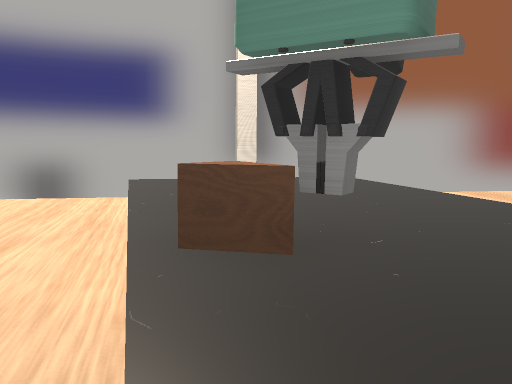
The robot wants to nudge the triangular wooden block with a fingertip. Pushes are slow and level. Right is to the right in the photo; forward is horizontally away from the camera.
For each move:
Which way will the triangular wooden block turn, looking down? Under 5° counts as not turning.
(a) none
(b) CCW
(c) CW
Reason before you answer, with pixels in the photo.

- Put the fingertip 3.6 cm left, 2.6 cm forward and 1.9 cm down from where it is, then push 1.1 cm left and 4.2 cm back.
Center of mass: [234, 204]
Path: [257, 218] to [236, 233]
The line of the push goes through the center of mass.
The fingertip meets that side 44° from head-on, so it slides along it, and the force ends up right of the center of mass.
That turns it counterclockwise.
Answer: b
